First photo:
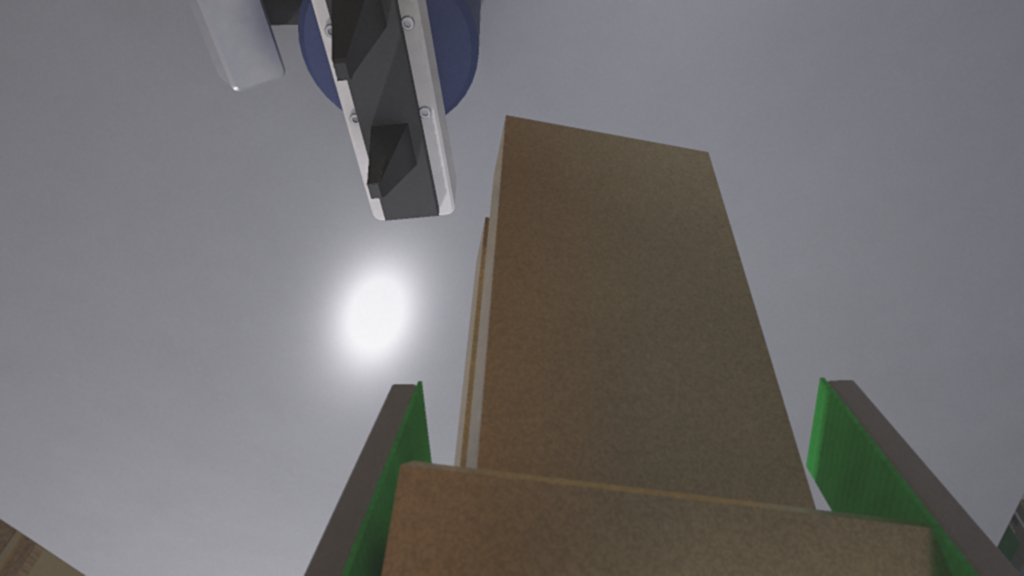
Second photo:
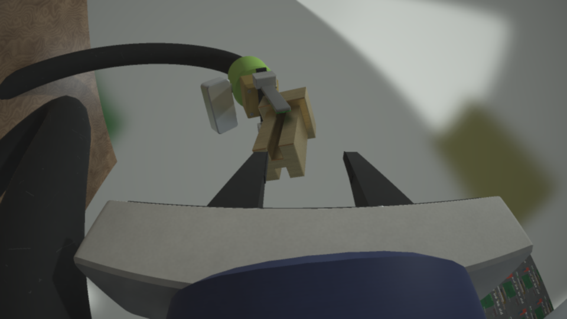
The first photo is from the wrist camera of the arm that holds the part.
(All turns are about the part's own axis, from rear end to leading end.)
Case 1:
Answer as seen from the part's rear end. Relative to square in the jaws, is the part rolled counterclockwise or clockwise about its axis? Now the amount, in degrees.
Clockwise, 15°
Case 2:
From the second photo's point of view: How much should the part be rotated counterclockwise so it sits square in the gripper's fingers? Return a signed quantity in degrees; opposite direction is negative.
-15
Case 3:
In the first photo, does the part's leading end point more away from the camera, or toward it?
Away
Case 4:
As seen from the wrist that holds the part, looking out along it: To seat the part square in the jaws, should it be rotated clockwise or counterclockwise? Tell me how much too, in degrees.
Counterclockwise, 15°
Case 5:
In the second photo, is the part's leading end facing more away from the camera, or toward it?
Toward
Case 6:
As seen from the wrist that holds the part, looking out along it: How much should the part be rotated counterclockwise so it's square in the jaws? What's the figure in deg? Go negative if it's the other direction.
+15
